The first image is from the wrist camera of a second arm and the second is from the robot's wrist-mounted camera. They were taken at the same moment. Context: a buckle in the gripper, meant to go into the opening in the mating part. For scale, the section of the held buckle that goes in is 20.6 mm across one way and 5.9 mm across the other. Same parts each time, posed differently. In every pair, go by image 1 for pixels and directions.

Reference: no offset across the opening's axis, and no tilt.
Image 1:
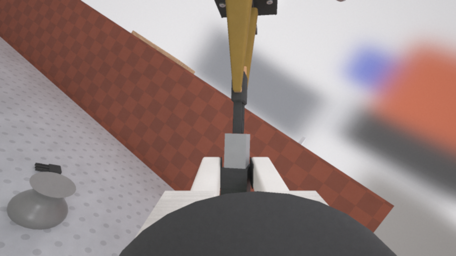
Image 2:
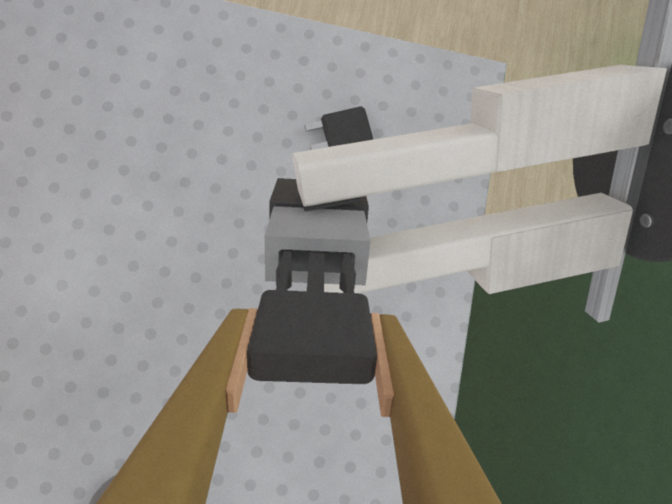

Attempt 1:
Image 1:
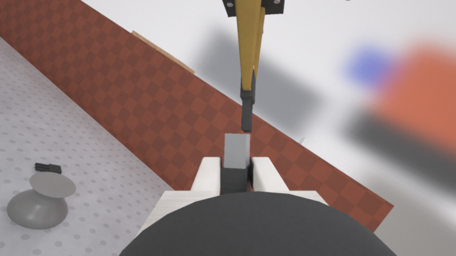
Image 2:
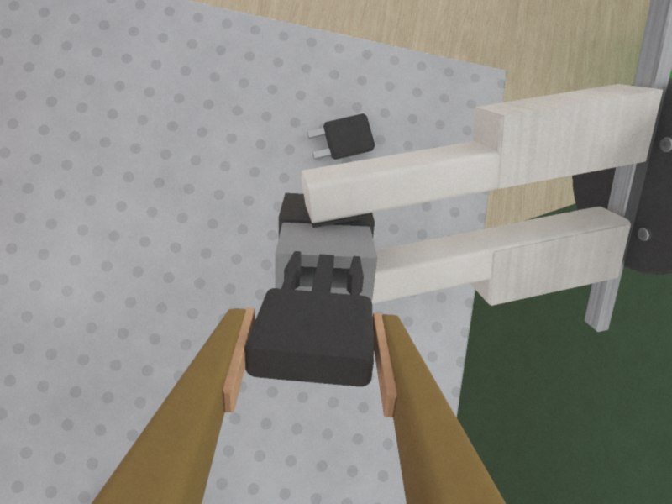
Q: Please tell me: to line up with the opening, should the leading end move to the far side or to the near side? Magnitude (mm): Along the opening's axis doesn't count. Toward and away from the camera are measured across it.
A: 1 mm to the far side
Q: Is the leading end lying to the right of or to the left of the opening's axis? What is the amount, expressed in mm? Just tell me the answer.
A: 6 mm right
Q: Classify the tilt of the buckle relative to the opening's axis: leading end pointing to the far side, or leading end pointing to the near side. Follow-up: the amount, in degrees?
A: 5° to the near side
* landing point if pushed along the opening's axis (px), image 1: (246, 134)

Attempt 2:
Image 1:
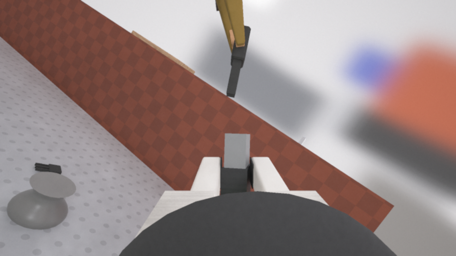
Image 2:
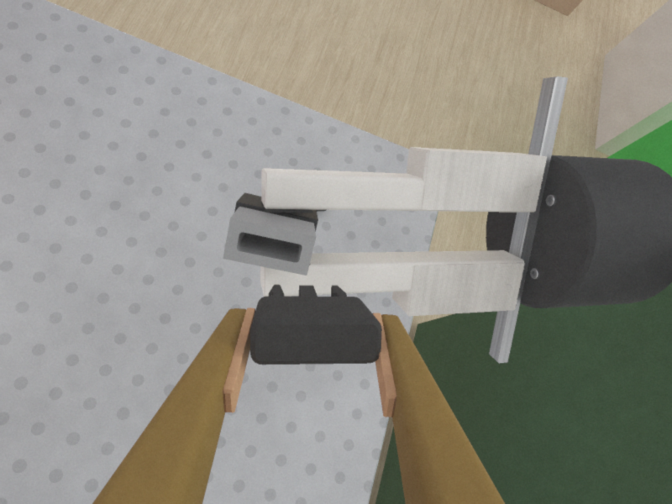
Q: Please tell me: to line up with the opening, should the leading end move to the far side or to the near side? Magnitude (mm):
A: 12 mm to the far side
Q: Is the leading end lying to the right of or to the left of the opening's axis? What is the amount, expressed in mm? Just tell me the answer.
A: 6 mm left
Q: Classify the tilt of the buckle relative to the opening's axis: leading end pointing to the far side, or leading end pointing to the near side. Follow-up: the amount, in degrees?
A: 1° to the far side
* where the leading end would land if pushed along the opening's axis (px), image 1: (229, 133)

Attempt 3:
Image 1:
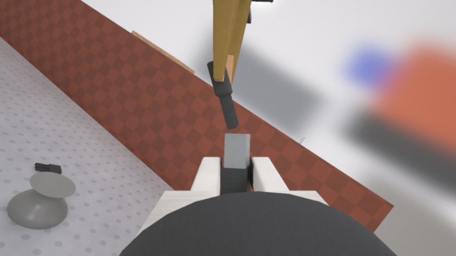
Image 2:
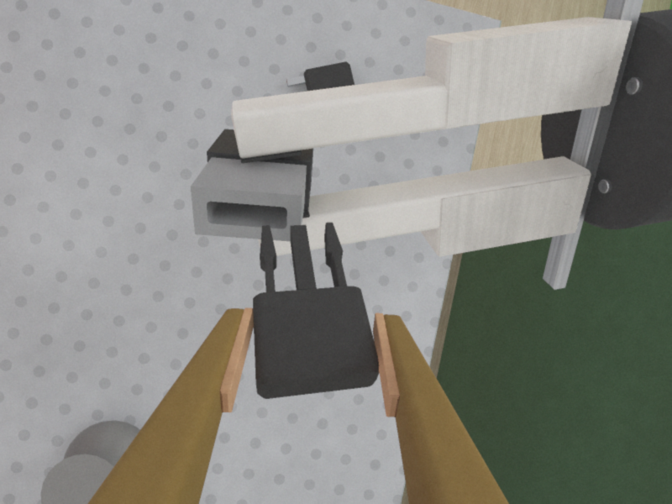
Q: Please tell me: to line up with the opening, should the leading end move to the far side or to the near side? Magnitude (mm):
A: 14 mm to the far side
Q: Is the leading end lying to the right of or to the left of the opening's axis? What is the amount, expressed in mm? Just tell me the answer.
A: 3 mm left
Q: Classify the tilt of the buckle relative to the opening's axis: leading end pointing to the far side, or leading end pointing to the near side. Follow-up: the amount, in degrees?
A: 8° to the far side
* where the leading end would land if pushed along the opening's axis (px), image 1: (233, 133)

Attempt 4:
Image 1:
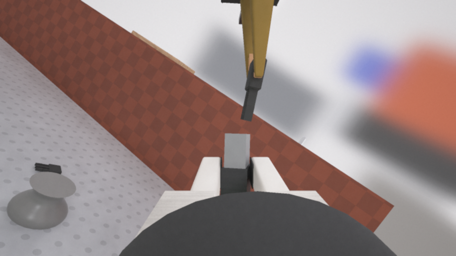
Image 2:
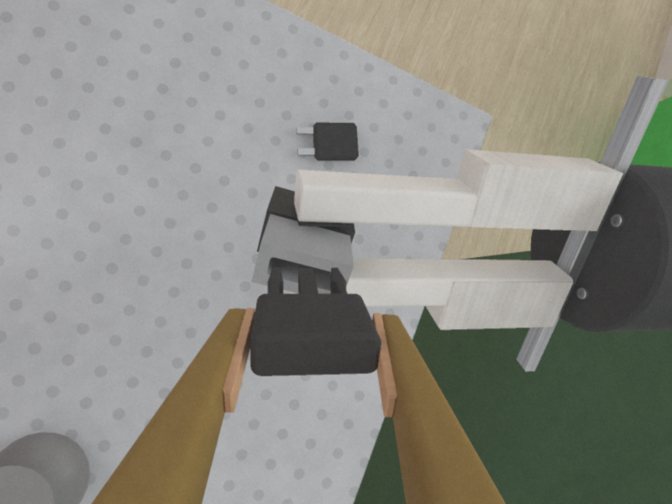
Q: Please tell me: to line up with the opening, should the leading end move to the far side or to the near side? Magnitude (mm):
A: 1 mm to the far side
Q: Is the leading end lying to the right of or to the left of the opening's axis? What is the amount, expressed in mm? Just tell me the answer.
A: 5 mm right
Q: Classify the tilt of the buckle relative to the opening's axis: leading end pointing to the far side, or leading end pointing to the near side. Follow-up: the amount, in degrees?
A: 4° to the far side
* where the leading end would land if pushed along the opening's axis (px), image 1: (245, 133)
